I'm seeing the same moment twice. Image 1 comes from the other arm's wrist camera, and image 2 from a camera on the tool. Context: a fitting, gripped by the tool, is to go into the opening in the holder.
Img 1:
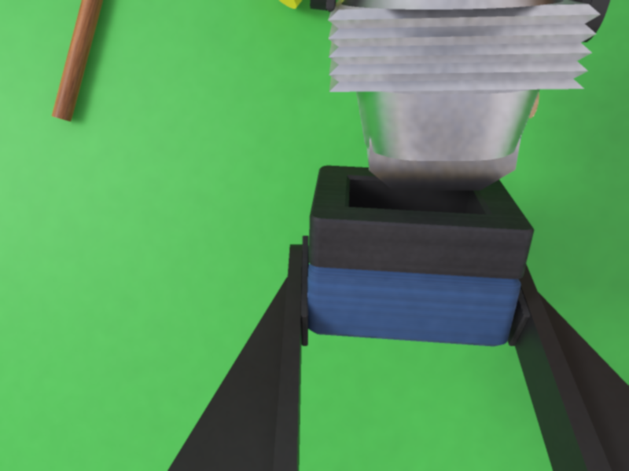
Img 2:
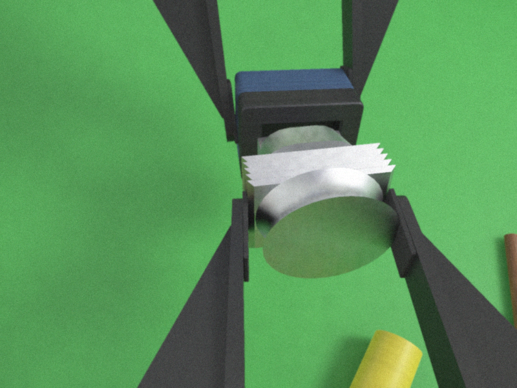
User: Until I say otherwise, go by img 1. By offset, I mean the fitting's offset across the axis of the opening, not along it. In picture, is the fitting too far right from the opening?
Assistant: Yes
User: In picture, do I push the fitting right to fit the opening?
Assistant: No
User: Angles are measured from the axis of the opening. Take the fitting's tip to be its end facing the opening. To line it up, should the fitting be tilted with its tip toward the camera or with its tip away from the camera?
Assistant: Tilt it 2.4° with its tip toward the camera.
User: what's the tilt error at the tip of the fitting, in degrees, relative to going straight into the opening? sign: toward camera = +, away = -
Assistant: -2.4°
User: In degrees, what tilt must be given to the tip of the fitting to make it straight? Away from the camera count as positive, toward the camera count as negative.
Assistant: -2.4°
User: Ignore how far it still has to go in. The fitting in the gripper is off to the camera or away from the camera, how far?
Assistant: To the camera, 1.3 mm.
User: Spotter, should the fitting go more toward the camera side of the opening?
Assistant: No
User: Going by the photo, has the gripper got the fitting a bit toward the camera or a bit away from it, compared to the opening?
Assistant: A bit toward the camera, 1.3 mm.
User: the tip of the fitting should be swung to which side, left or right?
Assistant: left
